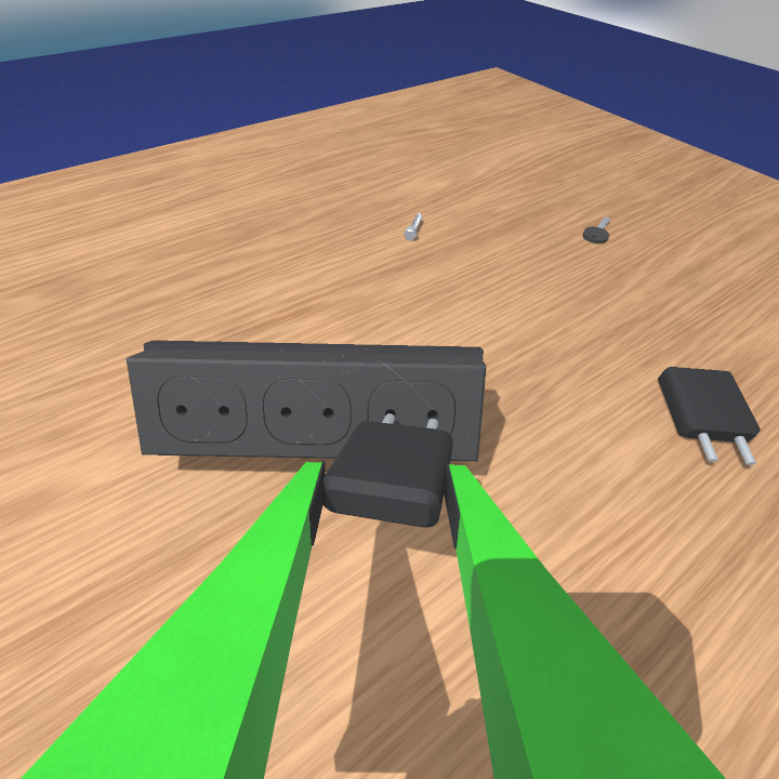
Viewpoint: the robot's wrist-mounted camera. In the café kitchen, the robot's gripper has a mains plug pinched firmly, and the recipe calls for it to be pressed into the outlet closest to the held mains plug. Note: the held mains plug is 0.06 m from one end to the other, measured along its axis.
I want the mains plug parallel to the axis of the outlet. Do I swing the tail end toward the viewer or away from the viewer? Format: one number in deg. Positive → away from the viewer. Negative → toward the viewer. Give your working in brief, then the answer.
Tip at [411, 420]
50 mm back along its center line: [384, 487]
If it were straight, that would be at [418, 475]
The difference has a component of 9.9 px away from the viewer
At about 2.72 px/mm, that's 9.9 / 2.72 = 3.6 mm
Its tail end leans asin(3.6 / 50) = 4° that way, so its tip points toward the viewer
Answer: -4
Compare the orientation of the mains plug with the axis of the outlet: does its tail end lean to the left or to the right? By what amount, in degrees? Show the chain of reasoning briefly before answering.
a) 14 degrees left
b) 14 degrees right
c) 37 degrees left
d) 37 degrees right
Tip at [411, 420]
50 mm back along its center line: [384, 487]
If it were straight, that would be at [418, 475]
The difference has a component of 36.5 px to the left
At about 3.04 px/mm, that's 36.5 / 3.04 = 12.0 mm
Its tail end leans asin(12.0 / 50) = 14° that way, so its tip points to the right
Answer: a
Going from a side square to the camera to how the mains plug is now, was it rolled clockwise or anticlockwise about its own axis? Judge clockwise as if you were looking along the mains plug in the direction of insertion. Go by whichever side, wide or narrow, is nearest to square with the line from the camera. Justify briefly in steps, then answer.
Across its tip, its midline runs from [385, 417] to [438, 423]
Square to the camera, that would run from [386, 409] to [436, 430]
So it's rolled about 18° anticlockwise
Answer: Anticlockwise
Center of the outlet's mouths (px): [411, 414]
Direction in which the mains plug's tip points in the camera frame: [0.23, -0.39, 0.89]
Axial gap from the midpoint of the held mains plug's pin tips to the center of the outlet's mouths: 7.0 mm
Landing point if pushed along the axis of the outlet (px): [410, 414]
